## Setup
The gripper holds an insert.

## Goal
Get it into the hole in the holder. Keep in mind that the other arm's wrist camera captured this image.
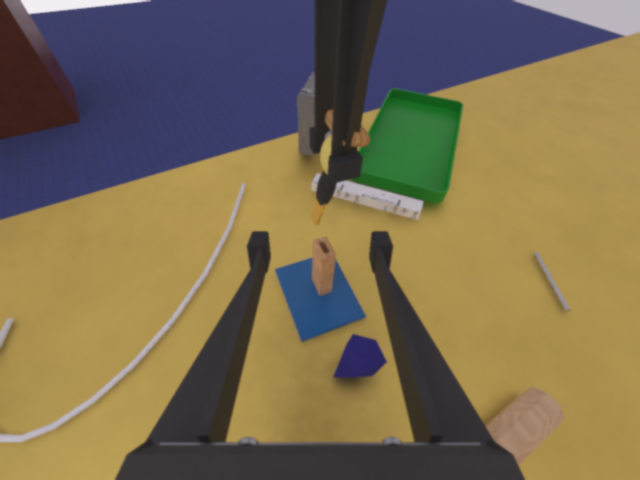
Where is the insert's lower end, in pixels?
x=314, y=220
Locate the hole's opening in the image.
x=324, y=246
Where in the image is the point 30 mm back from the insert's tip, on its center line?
x=325, y=189
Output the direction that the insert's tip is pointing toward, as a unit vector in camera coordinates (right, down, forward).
[-0.26, 0.67, 0.70]
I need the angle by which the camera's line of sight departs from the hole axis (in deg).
37 deg
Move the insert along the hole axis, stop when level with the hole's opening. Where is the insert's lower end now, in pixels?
x=314, y=229
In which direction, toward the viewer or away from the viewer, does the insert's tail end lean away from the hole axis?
Away
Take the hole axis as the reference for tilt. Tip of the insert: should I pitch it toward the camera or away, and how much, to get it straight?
Away, 6°
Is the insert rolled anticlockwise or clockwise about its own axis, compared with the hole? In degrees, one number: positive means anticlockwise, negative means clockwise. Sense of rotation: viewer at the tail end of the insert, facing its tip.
0
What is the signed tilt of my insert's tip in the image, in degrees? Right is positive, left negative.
-13°
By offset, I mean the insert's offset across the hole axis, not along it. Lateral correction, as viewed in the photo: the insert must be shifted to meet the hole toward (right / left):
Right
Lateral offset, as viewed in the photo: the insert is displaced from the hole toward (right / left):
Left
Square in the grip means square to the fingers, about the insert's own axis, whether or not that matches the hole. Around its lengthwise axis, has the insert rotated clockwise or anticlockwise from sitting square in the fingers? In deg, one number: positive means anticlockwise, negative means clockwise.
0
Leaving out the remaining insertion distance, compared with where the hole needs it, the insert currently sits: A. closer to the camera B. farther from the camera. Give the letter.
B
